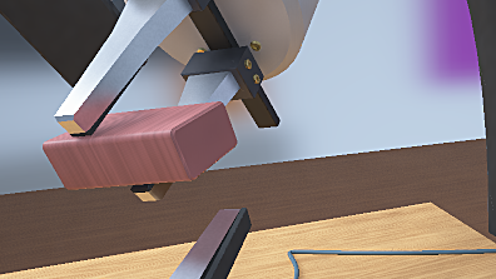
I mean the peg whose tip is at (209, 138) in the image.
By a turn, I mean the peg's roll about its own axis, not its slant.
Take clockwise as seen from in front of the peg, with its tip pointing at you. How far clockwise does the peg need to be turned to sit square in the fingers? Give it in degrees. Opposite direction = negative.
-23

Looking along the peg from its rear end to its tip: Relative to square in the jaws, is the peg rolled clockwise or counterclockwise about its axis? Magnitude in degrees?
counterclockwise, 23°
